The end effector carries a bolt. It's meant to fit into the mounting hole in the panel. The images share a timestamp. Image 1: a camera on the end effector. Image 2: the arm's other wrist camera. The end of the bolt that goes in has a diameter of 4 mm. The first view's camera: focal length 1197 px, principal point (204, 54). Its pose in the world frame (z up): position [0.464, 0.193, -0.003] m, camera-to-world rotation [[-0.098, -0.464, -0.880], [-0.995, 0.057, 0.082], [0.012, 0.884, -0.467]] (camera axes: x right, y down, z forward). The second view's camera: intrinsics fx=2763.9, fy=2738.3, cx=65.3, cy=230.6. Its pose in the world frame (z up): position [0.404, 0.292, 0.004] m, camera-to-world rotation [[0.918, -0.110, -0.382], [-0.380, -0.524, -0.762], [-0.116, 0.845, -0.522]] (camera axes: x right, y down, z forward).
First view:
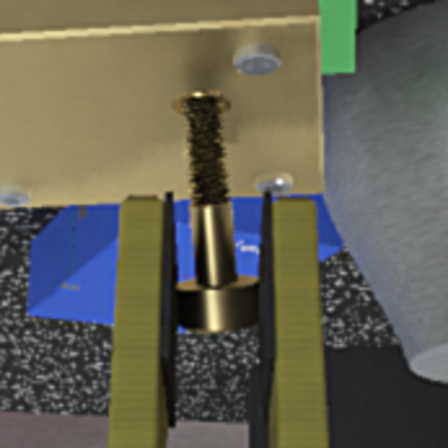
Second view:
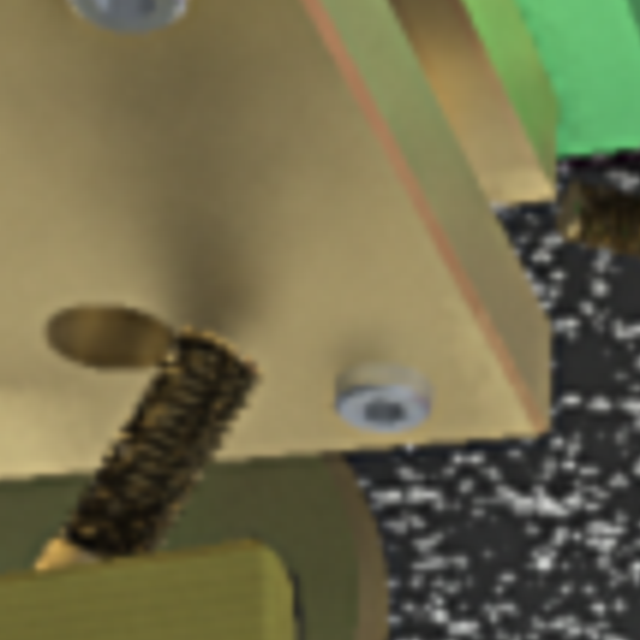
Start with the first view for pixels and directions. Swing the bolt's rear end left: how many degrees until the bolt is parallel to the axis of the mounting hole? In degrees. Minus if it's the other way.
4

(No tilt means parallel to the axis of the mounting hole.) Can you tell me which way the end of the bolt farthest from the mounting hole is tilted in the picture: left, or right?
Right

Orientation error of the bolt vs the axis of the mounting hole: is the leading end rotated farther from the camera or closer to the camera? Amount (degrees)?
Closer, 27 degrees

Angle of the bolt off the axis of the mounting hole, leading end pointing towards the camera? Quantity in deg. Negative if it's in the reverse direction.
27

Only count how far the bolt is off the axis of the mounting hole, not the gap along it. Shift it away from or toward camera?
Away

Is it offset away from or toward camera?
Toward
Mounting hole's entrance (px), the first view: (201, 105)
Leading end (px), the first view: (201, 92)
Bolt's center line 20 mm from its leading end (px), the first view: (219, 313)
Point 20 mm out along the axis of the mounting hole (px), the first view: (203, 313)
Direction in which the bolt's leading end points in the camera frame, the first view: [-0.08, -1.00, 0.02]
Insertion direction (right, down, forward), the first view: [-0.01, -0.88, 0.47]
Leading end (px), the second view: (222, 354)
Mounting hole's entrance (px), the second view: (110, 338)
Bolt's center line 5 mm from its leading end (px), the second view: (159, 457)
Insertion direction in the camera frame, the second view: [0.12, -0.84, 0.52]
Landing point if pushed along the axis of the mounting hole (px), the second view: (224, 333)
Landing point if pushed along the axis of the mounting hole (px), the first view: (201, 83)

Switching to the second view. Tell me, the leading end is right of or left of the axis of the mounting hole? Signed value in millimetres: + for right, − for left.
5
